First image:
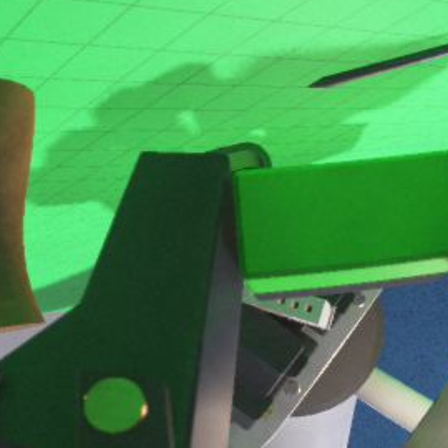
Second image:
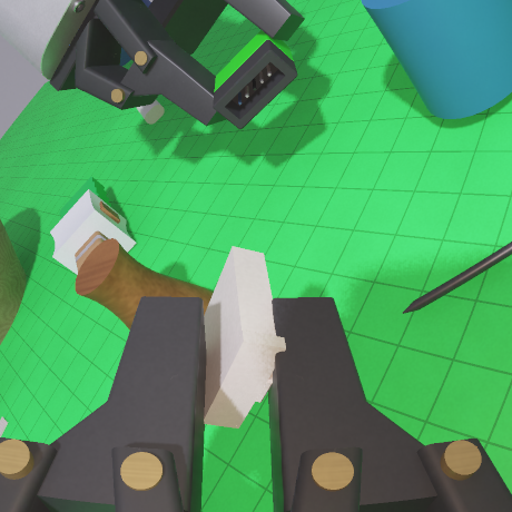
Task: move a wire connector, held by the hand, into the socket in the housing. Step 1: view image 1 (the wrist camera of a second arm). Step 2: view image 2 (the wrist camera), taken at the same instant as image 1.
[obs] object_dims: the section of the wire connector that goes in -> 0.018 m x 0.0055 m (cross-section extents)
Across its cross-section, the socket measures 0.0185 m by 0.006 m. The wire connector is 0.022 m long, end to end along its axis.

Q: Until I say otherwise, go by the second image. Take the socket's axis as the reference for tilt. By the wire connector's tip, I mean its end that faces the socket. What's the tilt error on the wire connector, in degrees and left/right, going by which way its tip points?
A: 4.1° left
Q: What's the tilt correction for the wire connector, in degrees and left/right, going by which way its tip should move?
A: 4.1° right
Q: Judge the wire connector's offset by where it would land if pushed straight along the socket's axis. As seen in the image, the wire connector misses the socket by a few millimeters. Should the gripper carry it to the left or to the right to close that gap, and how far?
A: To the right, 6.4 mm
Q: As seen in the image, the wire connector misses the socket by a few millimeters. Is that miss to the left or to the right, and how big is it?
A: To the left, 6.4 mm
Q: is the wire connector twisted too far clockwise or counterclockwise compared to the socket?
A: counterclockwise
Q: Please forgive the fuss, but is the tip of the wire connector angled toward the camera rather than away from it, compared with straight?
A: No
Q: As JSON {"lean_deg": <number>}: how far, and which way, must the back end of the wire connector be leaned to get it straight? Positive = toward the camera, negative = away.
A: {"lean_deg": -4.2}
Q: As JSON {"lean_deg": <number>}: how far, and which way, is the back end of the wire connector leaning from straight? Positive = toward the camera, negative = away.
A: {"lean_deg": 4.2}
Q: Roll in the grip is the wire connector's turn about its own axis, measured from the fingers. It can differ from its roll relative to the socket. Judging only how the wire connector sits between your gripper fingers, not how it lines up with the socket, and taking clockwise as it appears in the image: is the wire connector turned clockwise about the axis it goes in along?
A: Yes
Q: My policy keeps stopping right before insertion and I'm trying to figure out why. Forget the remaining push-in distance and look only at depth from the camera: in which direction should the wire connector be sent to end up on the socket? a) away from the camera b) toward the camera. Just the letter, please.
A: b
